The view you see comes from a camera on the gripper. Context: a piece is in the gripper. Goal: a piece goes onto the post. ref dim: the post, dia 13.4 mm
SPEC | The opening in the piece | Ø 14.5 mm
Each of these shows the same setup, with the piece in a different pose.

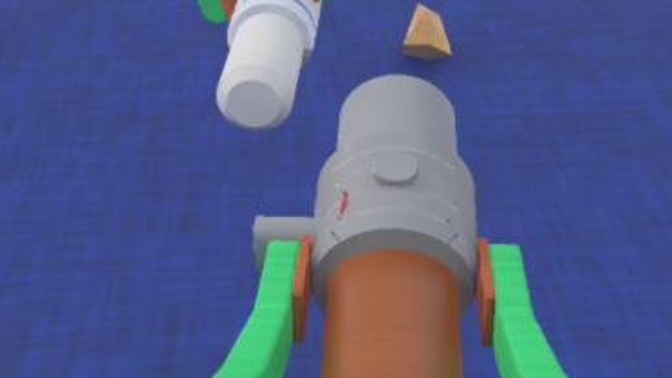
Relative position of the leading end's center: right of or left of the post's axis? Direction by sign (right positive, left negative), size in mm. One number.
25
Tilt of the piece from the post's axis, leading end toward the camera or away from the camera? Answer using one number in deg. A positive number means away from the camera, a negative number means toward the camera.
-7
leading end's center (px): [397, 121]
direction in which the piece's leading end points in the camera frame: [0.03, -0.55, 0.83]

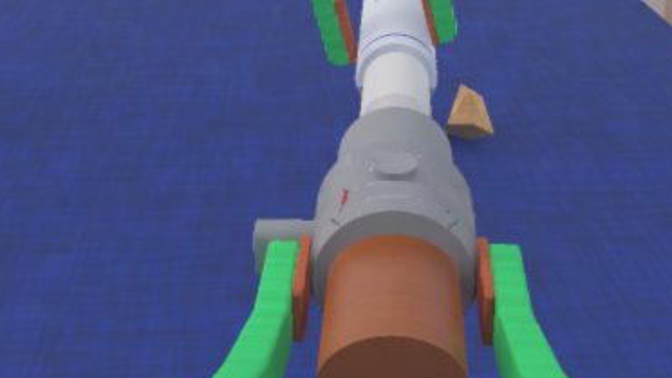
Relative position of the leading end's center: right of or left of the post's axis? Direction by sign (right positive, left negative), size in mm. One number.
0
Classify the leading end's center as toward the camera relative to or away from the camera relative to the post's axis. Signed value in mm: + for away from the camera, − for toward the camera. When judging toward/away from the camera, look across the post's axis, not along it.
0
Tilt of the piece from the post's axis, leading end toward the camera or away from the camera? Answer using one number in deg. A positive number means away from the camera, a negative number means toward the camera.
0
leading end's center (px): [395, 157]
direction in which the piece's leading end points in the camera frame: [0.02, -0.36, 0.93]

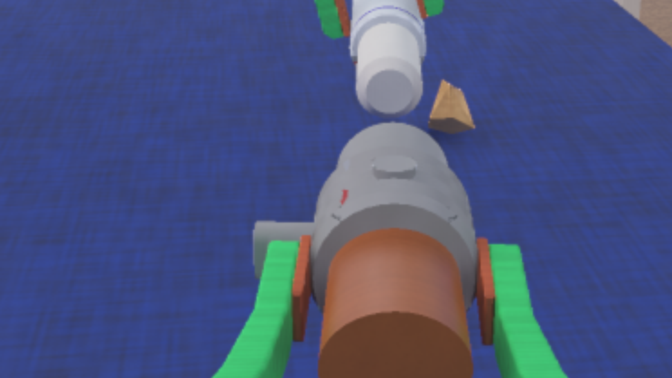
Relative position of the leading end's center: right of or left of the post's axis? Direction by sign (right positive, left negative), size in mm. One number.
0
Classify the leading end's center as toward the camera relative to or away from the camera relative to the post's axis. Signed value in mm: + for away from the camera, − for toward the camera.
4
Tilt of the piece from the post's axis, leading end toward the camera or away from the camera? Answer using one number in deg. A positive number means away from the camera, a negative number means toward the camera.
5
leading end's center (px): [392, 175]
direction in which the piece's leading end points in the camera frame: [0.01, -0.26, 0.96]

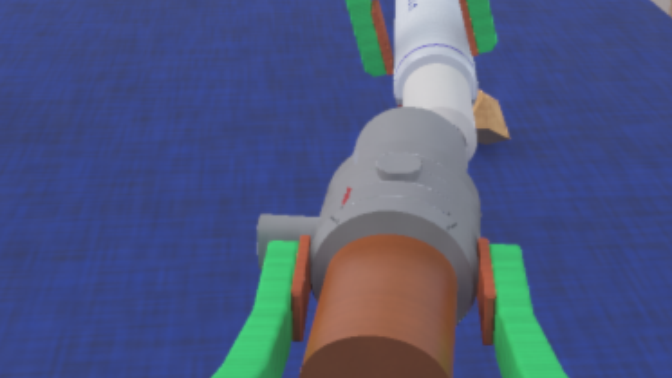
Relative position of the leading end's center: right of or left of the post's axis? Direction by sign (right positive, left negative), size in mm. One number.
-5
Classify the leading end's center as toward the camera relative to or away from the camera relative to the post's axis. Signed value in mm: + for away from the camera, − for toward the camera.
-1
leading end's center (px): [410, 157]
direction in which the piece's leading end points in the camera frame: [0.10, -0.36, 0.93]

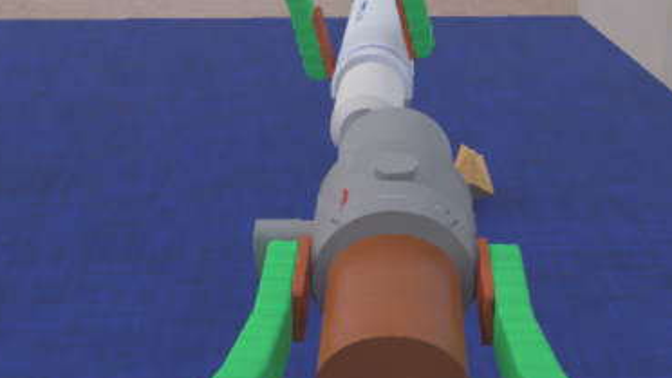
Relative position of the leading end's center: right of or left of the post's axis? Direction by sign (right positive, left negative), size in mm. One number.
6
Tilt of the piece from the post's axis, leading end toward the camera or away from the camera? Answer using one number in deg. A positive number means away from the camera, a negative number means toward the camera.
-5
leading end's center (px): [395, 157]
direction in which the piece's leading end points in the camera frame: [0.02, -0.36, 0.93]
